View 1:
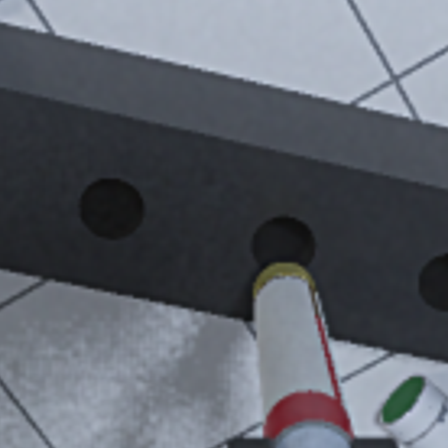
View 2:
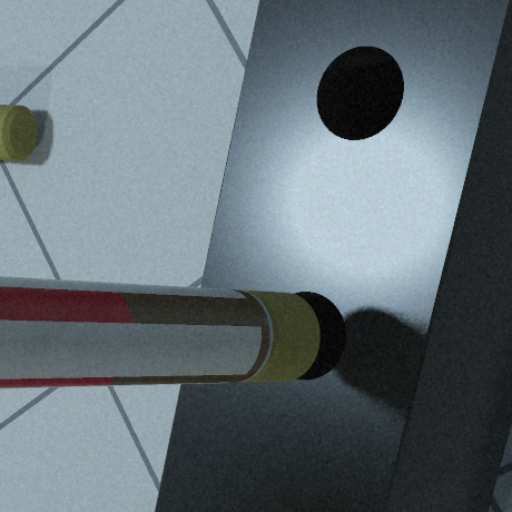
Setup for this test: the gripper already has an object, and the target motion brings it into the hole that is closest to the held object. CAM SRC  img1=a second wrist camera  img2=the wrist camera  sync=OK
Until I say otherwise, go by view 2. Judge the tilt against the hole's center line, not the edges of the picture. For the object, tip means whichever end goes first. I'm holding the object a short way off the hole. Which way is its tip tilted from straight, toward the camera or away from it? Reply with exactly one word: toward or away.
toward
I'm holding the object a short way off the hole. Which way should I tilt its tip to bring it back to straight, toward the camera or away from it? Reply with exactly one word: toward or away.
away
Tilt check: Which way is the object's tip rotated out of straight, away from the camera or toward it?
The tip is rotated 10° toward the camera.
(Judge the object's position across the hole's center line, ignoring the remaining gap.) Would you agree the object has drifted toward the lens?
Yes
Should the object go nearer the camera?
No
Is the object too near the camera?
Yes
